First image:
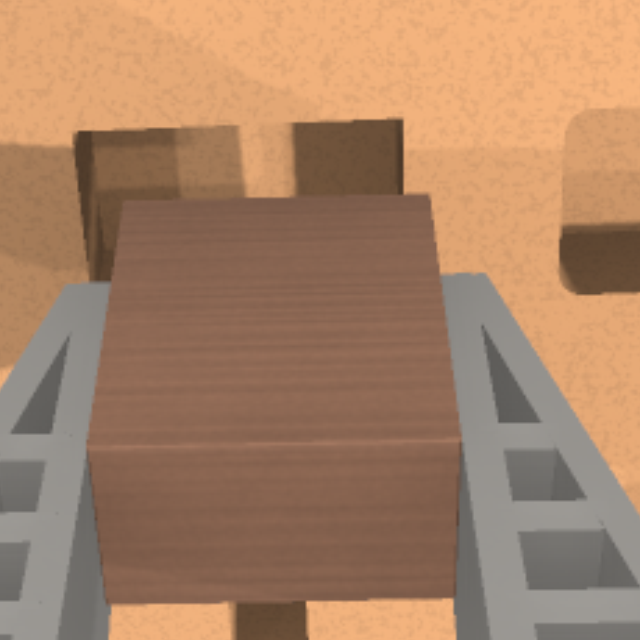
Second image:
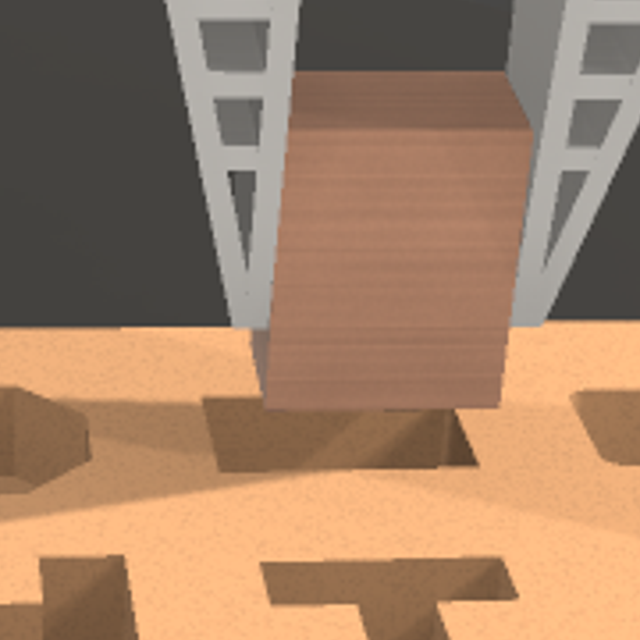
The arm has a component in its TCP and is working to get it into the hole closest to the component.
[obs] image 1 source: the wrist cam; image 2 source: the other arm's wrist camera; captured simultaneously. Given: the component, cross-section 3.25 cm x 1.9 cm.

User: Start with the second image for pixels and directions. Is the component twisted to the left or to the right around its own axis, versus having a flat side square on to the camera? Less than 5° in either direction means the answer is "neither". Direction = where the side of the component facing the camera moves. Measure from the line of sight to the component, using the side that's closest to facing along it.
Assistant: right

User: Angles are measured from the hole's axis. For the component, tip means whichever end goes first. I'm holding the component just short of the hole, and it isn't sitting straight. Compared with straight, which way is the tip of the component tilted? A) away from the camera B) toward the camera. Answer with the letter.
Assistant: A

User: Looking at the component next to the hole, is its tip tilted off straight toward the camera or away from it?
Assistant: Its tip is tilted off away from the camera.

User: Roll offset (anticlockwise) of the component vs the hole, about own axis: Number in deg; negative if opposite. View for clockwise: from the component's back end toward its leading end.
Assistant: -1

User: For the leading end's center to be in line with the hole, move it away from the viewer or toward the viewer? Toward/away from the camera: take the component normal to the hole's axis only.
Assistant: away
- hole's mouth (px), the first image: (242, 218)
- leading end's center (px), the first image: (279, 271)
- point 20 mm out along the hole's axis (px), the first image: (238, 307)
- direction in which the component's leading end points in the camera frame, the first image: [0.01, -0.58, 0.82]
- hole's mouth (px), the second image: (337, 431)
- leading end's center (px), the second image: (372, 375)
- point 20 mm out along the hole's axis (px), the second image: (346, 303)
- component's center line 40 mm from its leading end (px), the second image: (396, 111)
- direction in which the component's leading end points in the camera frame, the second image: [-0.05, 0.83, 0.55]
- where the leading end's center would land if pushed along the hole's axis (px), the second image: (367, 436)
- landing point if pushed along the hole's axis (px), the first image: (279, 230)
